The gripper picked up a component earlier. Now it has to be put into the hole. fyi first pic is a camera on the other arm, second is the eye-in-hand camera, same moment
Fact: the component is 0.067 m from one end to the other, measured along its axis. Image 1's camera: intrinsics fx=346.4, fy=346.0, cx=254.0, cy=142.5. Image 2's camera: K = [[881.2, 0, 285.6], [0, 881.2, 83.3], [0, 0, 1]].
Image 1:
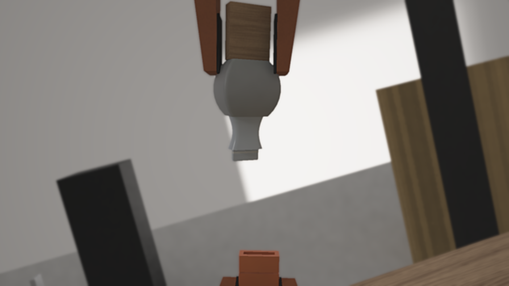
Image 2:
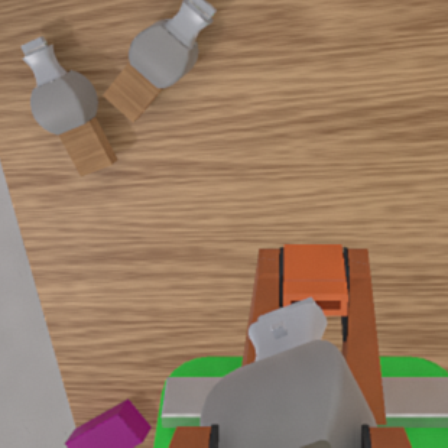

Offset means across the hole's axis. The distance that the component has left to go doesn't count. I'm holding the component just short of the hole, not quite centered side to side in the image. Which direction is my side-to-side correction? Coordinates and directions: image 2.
Rightward.
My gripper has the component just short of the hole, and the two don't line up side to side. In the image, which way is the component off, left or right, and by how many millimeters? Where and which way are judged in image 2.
Left, 6.3 mm
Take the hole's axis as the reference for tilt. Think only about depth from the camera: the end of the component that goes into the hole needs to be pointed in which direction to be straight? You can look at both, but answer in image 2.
Away from the camera
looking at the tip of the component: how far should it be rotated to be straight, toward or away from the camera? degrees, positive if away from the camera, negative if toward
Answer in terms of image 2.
+4°
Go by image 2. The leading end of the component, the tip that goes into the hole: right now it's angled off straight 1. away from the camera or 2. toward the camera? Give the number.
2
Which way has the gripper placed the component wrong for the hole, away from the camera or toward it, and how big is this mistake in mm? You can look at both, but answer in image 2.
Toward the camera, 20.3 mm.
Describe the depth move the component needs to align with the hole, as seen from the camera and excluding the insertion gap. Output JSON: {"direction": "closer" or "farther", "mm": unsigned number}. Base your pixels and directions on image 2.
{"direction": "farther", "mm": 20.3}
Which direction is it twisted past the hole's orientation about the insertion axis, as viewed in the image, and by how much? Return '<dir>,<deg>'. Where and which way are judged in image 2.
counterclockwise,24
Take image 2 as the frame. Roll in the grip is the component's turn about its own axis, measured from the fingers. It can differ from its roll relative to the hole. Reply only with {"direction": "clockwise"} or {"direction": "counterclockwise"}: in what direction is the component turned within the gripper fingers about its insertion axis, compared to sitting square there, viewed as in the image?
{"direction": "counterclockwise"}
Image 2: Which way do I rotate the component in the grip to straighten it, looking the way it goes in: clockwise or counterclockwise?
clockwise
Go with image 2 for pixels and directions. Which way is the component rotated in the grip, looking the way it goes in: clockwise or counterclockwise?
counterclockwise
